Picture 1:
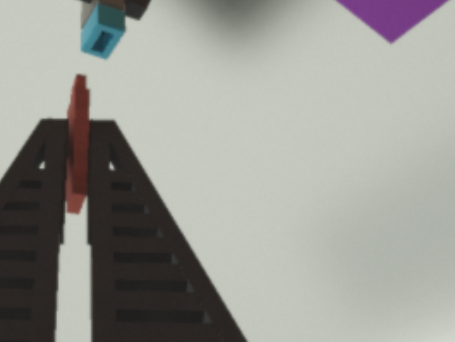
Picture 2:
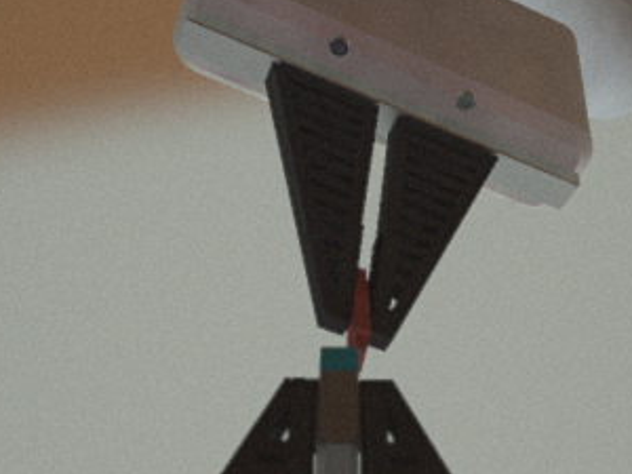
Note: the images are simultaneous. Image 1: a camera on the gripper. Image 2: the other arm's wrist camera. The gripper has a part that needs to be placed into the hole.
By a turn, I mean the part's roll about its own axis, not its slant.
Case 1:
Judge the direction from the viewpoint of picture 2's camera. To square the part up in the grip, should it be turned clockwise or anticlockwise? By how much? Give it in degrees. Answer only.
11° clockwise
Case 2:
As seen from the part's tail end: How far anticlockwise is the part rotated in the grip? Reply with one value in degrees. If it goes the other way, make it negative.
-11
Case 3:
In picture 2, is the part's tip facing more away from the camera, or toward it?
Toward
